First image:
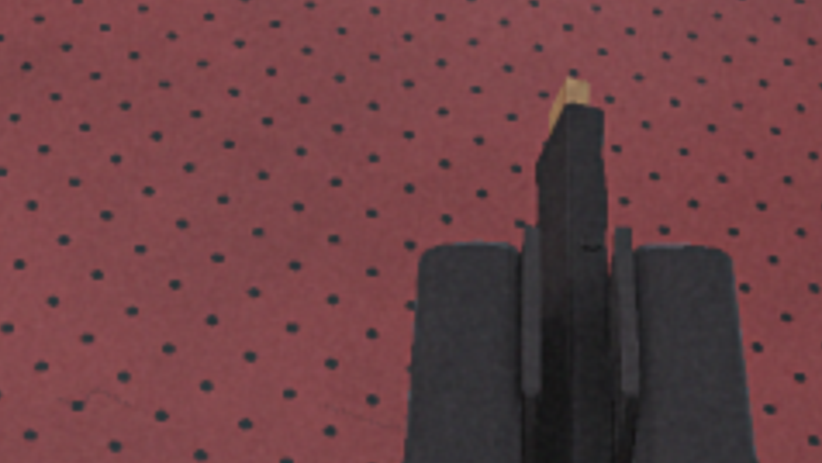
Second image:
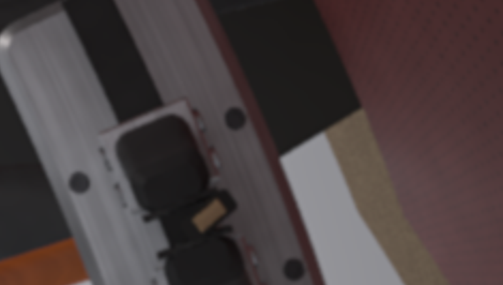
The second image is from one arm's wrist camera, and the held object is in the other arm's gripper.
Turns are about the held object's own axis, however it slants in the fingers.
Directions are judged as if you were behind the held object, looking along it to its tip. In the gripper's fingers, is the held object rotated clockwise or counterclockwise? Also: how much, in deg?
17 degrees clockwise
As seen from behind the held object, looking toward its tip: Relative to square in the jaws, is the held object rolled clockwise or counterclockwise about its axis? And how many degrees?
17 degrees clockwise
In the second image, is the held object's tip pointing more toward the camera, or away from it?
Toward
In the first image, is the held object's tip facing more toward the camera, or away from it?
Away
